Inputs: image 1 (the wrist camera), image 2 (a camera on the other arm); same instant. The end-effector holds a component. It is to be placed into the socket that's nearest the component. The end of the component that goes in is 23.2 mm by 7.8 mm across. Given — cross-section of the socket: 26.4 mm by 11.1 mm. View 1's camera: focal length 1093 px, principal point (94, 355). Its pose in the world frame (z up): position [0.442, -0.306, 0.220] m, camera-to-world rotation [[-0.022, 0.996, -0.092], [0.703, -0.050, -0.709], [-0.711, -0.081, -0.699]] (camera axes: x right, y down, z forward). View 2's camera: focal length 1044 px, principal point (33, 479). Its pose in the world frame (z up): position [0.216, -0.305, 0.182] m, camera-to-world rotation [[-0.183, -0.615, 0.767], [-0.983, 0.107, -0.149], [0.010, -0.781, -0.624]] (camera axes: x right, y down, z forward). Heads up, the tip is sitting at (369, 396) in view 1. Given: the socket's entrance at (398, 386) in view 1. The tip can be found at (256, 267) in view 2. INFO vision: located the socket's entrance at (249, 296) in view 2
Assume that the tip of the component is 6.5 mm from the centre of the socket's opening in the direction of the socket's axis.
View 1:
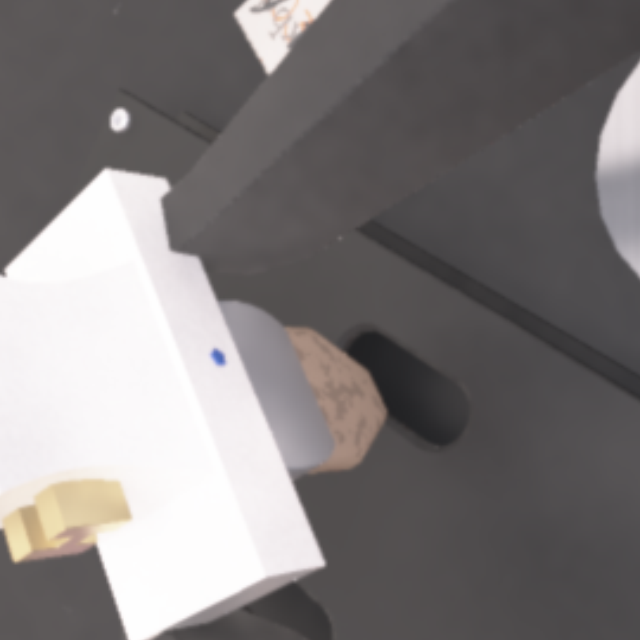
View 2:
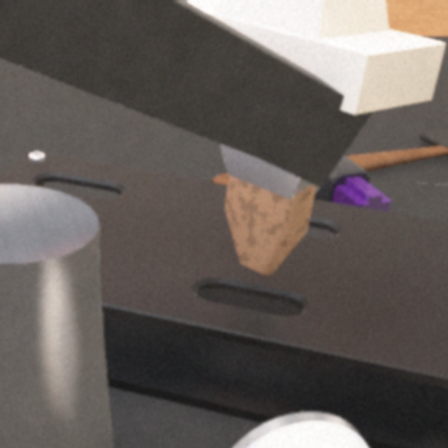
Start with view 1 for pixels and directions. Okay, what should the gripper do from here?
Tilt the component's rear end 4° toward the top of the picture and 2° nearer to the camera, pivoting on its tip. Roll it 31° anticlockwise, as seen from its rear end. Move the component 2.2 mm toward the top of the picture. Then guide it straight in.
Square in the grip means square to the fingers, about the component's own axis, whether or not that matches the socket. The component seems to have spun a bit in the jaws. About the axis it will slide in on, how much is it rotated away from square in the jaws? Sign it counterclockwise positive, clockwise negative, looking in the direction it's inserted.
27°
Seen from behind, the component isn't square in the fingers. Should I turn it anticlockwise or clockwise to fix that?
clockwise
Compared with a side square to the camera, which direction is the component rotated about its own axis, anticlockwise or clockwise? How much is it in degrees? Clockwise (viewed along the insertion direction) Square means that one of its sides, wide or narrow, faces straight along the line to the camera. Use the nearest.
26° anticlockwise
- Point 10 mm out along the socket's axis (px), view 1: (365, 382)
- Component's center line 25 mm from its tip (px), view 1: (270, 399)
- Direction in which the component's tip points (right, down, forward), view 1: [0.75, 0.01, 0.67]
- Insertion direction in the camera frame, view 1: [0.71, 0.08, 0.70]
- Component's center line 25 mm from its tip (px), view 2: (274, 164)
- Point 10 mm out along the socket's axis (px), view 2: (255, 258)
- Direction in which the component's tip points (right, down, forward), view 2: [-0.05, 0.83, 0.56]
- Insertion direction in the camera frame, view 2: [-0.01, 0.78, 0.62]
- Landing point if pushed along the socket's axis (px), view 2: (252, 291)
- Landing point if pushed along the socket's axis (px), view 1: (390, 398)
